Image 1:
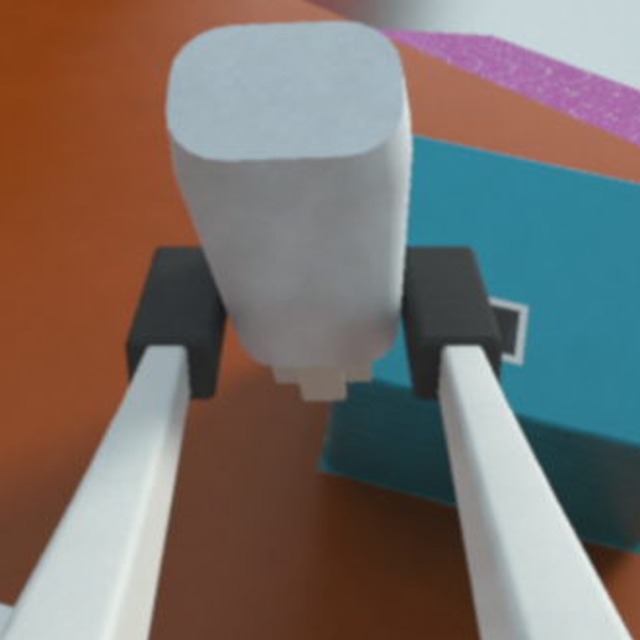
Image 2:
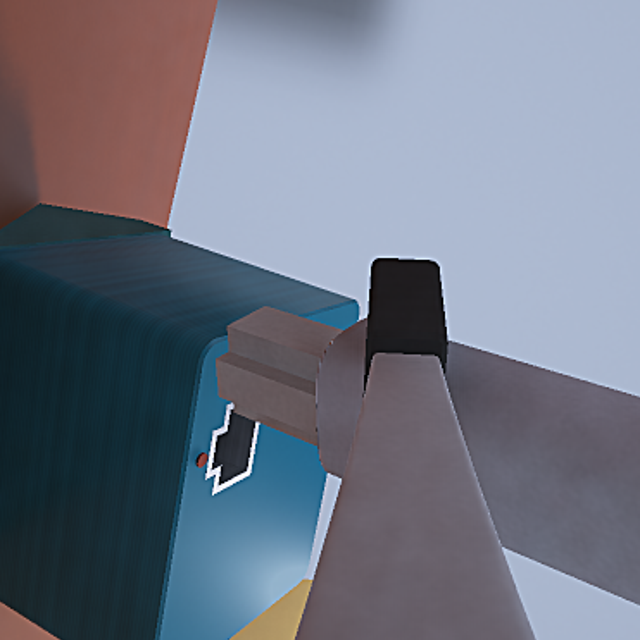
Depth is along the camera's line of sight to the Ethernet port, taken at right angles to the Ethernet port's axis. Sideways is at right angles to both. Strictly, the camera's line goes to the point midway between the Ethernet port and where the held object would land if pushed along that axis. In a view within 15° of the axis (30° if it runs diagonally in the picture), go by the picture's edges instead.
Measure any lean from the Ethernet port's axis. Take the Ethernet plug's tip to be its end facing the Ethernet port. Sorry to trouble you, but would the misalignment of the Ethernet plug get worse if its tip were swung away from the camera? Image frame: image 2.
Yes

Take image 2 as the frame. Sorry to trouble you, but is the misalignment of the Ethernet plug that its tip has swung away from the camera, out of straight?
Yes

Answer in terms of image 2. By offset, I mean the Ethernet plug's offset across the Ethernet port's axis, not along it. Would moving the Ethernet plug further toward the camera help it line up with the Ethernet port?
No

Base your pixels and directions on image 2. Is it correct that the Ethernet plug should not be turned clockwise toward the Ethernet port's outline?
No

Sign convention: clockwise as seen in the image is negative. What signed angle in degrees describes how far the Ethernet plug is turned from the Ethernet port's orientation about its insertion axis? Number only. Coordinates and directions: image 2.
14

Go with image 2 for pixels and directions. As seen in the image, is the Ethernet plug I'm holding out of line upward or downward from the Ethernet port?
upward

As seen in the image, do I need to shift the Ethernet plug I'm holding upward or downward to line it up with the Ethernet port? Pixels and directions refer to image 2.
downward

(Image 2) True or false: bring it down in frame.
True
